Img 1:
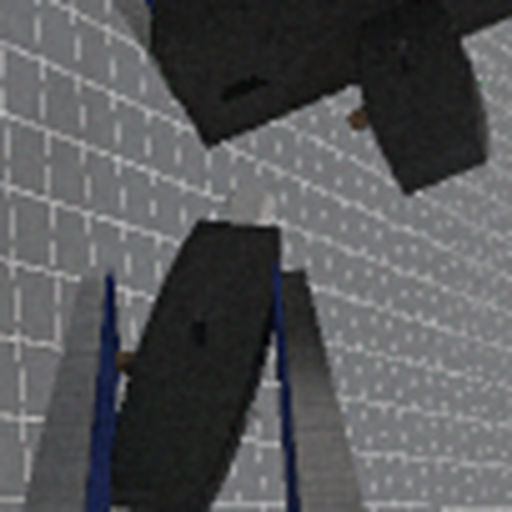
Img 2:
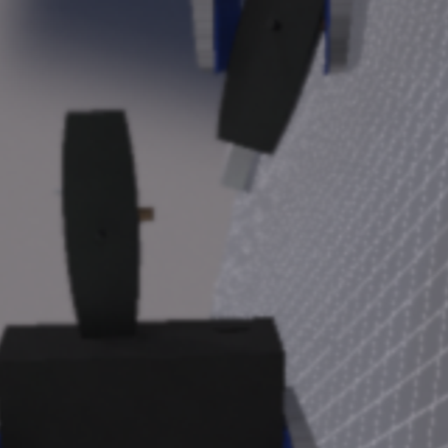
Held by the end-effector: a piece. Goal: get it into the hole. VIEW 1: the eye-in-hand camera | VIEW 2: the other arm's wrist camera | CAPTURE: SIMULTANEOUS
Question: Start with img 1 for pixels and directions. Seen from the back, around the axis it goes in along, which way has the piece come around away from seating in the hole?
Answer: Clockwise

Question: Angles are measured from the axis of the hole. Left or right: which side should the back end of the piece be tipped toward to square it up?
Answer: Right

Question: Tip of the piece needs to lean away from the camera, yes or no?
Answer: Yes

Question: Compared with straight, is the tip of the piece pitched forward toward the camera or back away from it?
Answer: The tip is pitched forward toward the camera.

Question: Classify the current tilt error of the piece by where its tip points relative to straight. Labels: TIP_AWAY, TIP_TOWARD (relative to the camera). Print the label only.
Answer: TIP_TOWARD

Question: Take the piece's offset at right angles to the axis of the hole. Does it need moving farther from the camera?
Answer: No.
